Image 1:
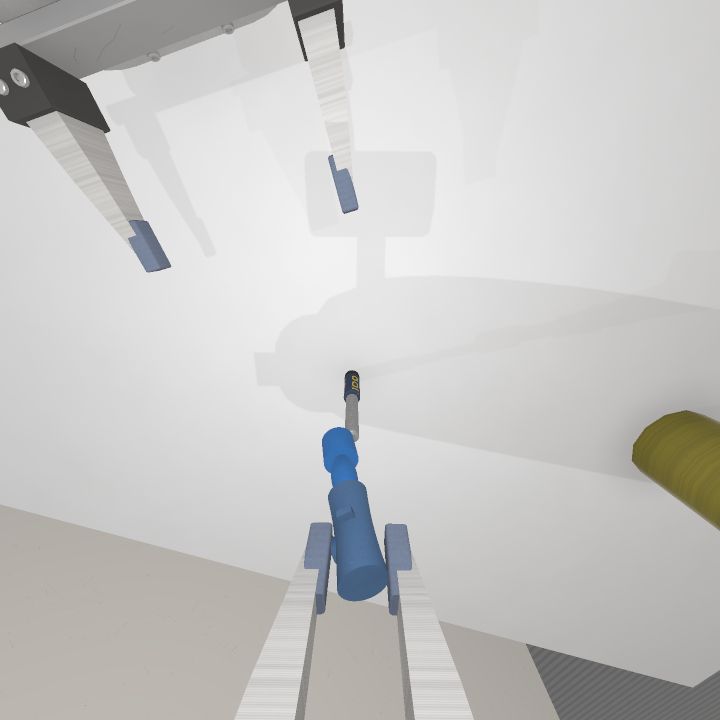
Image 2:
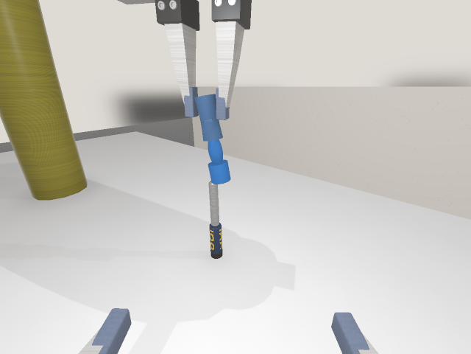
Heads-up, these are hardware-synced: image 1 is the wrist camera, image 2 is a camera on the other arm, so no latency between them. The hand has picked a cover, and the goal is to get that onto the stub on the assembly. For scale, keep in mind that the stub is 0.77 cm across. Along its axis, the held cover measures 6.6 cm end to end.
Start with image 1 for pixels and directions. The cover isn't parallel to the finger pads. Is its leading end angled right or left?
left

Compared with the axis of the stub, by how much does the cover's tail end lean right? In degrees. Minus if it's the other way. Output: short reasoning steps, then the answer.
Leading end at (337, 440)
50 mm back along its center line: (354, 531)
If it were straight, that would be at (330, 531)
The difference has a component of 24.1 px right
At about 2.92 px/mm, that's 24.1 / 2.92 = 8.3 mm
Its tail end leans asin(8.3 / 50) = 10° that way, so its leading end points left
So: 10

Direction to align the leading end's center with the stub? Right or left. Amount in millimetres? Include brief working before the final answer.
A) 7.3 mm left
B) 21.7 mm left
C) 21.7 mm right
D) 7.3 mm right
Leading end at (337, 440), stub at (351, 438)
Gap along the axis ≈ 1.4 mm
Pushed straight on, it lands at (337, 438)
Its miss has a component of 14.1 px left
Scale that way ≈ 1.93 px/mm
Offset = 14.1 / 1.93 = 7.3 mm
So: D
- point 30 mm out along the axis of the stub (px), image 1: (351, 482)
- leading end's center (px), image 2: (221, 180)
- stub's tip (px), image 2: (213, 181)
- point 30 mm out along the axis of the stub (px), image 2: (211, 146)
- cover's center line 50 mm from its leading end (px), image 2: (209, 118)
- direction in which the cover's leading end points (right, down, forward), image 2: [0.16, 0.93, 0.32]
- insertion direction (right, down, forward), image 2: [0.01, 0.92, 0.39]
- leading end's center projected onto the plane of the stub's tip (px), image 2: (221, 182)

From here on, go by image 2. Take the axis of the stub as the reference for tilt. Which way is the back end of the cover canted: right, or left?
It's canted left.

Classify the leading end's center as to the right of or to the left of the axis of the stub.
right
